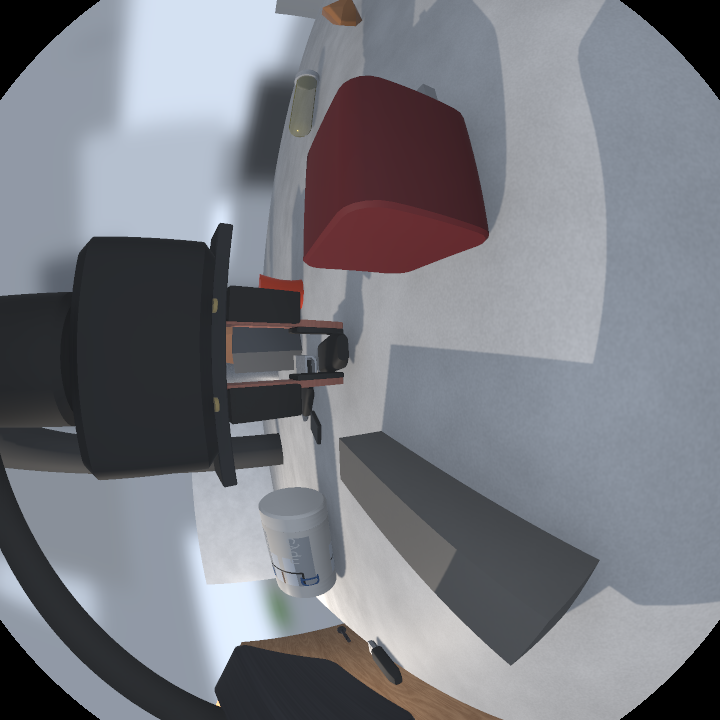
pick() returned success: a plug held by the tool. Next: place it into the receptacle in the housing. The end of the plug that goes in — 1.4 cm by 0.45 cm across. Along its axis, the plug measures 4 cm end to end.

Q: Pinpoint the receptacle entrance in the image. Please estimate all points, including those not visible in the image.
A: (311, 368)
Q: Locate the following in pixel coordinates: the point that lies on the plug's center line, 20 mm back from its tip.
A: (330, 355)
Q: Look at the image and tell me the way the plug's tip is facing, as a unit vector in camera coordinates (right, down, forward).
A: [-0.37, 0.14, 0.92]
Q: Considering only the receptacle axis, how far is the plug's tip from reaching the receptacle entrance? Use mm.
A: Can't tell exactly from nearly end-on: probably 19 to 38 mm. A look from the side would help.
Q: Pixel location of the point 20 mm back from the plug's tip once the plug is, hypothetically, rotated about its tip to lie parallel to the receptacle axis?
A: (331, 361)
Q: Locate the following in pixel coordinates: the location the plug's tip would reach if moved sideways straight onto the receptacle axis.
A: (321, 371)
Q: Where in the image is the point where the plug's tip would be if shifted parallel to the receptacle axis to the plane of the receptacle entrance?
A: (310, 359)
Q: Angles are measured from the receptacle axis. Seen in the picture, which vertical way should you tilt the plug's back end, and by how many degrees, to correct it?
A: Down, 9°
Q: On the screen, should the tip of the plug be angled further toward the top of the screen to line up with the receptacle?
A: Yes
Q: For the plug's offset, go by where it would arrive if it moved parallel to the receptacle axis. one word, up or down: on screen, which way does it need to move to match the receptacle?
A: down
